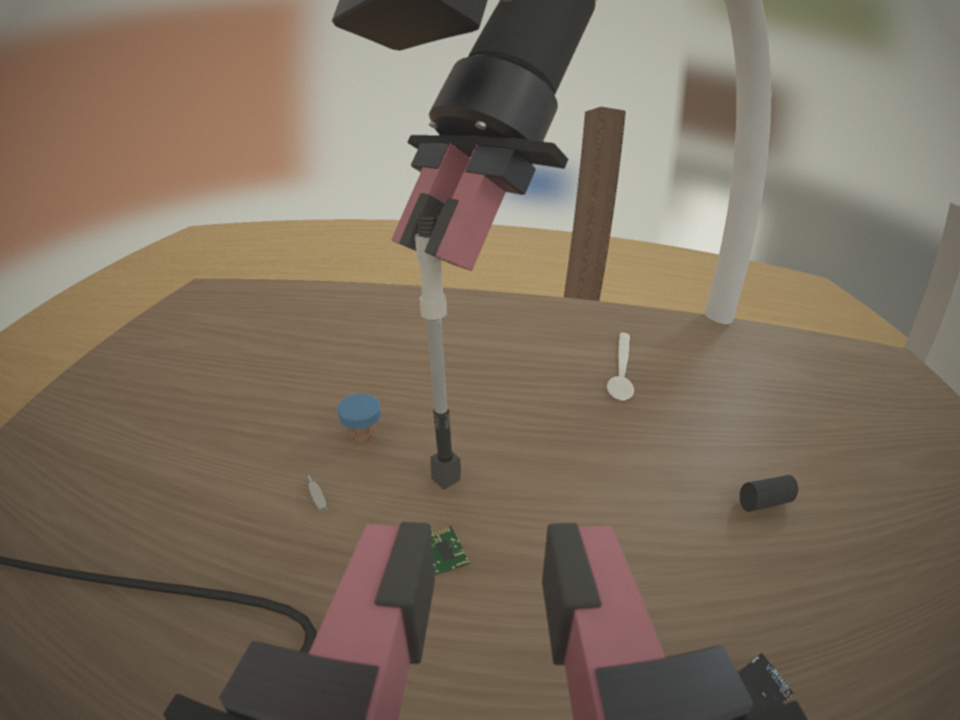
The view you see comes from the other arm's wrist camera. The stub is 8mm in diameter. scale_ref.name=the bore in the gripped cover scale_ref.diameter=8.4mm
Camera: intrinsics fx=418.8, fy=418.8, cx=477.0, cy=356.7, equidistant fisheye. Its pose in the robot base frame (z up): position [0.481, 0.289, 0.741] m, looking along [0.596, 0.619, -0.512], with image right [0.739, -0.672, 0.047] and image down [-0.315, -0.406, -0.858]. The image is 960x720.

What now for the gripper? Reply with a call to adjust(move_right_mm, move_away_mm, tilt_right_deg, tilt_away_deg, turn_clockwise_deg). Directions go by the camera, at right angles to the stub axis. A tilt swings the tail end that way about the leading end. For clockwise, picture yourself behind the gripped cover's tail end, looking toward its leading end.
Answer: adjust(-0.1, -0.1, 0, 0, 0)
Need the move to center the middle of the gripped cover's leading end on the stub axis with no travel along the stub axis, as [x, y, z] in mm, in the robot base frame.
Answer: [-0.1, 0.0, 0.0]
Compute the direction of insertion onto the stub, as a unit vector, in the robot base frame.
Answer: [0.08, 0.00, -1.00]
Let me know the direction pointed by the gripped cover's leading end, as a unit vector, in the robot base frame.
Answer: [0.08, 0.00, -1.00]
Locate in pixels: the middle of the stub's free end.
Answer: (434, 318)
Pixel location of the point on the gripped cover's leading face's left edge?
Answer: (421, 314)
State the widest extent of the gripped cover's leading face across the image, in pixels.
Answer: 26
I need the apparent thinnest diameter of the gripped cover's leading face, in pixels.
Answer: 12
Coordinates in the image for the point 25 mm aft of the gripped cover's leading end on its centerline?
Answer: (431, 269)
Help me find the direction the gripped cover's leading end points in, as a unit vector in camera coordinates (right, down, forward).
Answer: [0.01, 0.83, 0.55]
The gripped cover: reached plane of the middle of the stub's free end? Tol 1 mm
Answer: no
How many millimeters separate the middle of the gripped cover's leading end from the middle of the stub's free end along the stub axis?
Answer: 2.5 mm
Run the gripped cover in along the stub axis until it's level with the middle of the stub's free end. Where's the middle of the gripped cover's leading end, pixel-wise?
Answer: (434, 318)
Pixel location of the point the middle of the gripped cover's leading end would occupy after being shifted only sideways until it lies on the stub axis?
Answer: (433, 314)
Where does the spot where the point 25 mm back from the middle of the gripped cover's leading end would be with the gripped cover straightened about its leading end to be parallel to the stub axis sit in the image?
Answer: (431, 269)
